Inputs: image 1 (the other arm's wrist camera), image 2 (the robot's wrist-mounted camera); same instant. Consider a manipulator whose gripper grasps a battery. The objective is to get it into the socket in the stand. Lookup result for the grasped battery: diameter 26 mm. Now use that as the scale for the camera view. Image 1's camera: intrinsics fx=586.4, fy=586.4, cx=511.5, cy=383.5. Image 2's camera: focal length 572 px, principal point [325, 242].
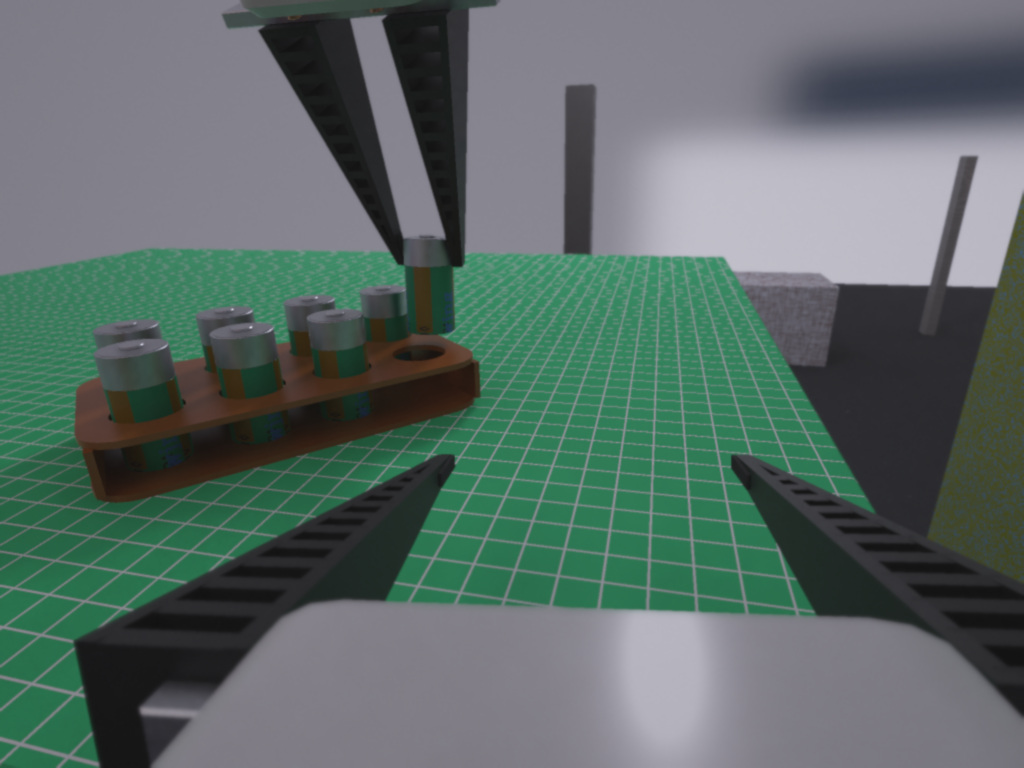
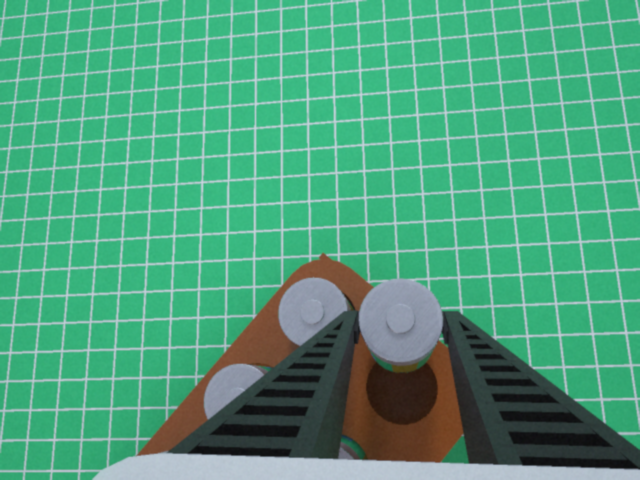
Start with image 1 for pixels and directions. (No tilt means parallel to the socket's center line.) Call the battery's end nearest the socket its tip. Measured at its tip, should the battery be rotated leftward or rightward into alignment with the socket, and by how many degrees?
Rightward, 2°

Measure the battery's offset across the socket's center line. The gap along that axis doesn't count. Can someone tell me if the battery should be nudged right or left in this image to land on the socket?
It should be nudged left.

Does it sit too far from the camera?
Yes.

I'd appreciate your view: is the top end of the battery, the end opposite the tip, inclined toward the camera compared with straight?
No

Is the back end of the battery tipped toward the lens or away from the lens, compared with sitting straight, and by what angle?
Away from the lens, 2°
